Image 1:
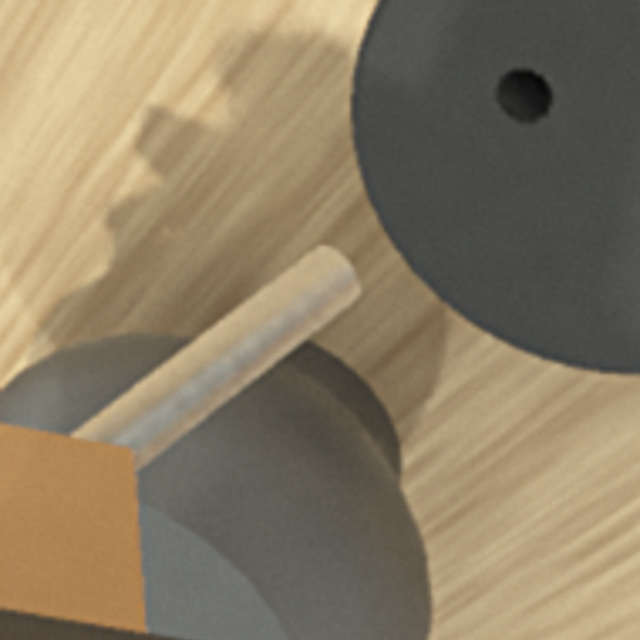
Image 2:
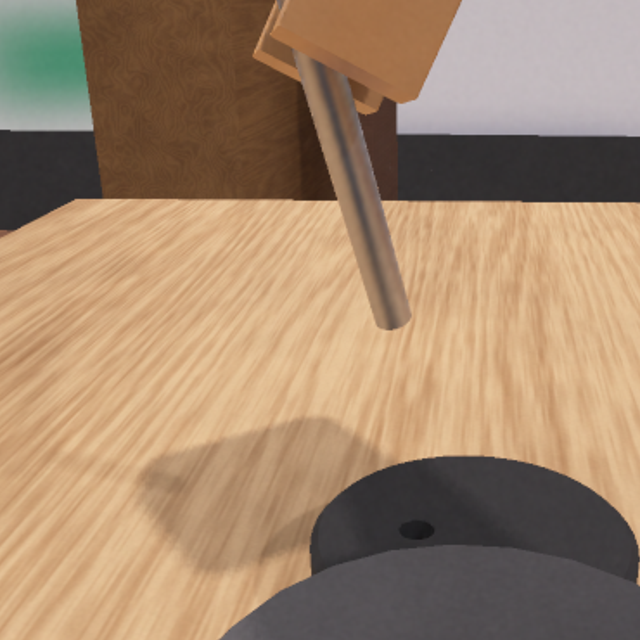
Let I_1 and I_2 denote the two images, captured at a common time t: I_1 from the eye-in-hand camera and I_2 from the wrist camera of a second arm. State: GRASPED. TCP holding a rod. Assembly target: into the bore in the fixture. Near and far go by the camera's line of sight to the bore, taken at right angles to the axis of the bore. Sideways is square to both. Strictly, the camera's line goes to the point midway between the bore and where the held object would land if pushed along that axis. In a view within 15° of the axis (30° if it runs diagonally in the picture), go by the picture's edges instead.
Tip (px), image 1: (335, 273)
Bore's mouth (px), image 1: (523, 96)
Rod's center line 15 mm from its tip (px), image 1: (197, 380)
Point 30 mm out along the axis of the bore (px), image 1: (392, 264)
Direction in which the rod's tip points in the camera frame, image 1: [0.74, -0.59, 0.31]
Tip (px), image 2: (393, 317)
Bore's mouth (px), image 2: (416, 529)
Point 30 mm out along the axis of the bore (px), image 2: (416, 343)
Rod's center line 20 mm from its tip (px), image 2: (356, 191)
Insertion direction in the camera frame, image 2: [0.02, 0.92, 0.39]
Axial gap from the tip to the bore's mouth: 34.1 mm
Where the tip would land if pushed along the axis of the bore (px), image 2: (396, 532)
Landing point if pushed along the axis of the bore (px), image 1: (491, 82)
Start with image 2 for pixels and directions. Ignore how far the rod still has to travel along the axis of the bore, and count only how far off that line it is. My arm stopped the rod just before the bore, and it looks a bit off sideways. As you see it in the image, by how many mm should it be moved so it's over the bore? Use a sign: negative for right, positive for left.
-3.0 mm
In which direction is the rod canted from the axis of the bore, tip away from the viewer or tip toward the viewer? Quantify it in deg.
18° away
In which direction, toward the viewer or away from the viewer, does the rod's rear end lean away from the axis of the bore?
Toward
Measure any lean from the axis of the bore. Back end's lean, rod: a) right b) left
b
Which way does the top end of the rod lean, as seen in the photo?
Left
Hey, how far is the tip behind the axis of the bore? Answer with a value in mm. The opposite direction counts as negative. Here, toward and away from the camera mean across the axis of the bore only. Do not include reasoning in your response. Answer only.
-0.8
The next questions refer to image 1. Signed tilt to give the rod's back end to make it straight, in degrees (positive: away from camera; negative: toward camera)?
-18°
